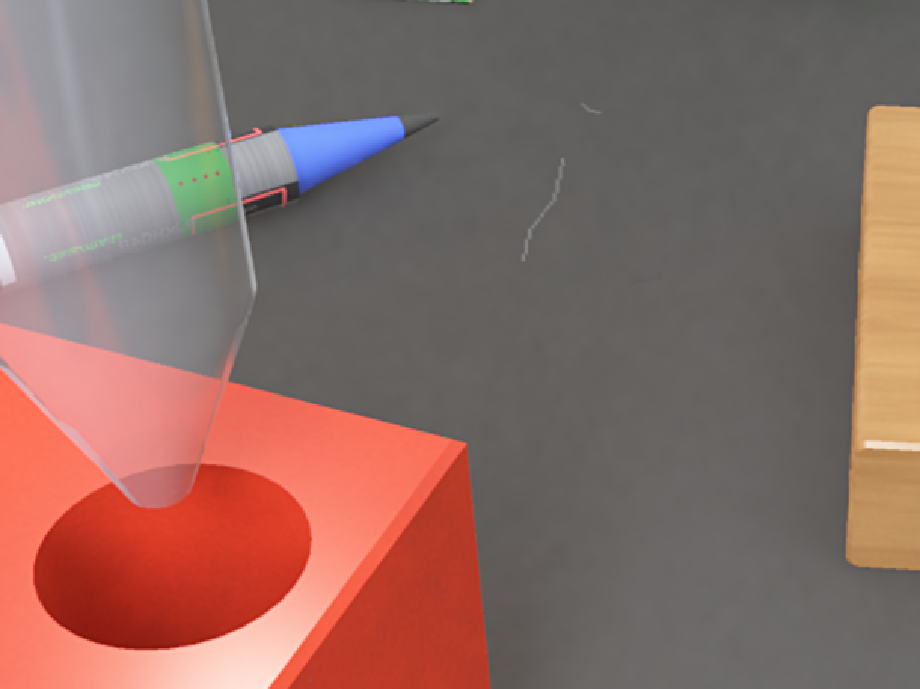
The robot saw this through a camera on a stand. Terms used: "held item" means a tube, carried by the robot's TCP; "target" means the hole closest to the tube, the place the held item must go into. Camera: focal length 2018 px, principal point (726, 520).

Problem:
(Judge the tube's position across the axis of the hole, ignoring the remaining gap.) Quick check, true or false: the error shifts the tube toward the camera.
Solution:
False
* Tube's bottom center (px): (159, 486)
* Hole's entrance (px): (173, 552)
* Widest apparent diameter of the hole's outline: 282 px
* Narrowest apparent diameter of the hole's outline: 180 px
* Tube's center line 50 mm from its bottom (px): (57, 53)
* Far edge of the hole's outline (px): (153, 468)
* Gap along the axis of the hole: 6.5 mm
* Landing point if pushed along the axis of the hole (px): (170, 533)
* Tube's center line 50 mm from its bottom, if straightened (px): (57, 53)
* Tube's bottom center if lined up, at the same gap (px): (162, 506)
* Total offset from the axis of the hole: 3.1 mm
